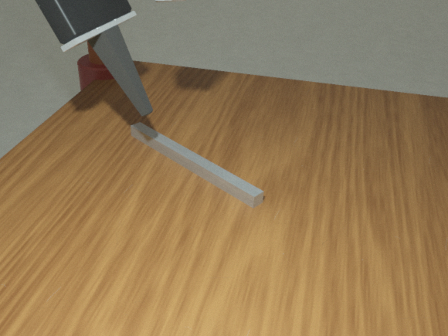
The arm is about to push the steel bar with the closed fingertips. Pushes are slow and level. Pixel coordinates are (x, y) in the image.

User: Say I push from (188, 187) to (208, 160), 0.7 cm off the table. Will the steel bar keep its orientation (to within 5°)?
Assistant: No
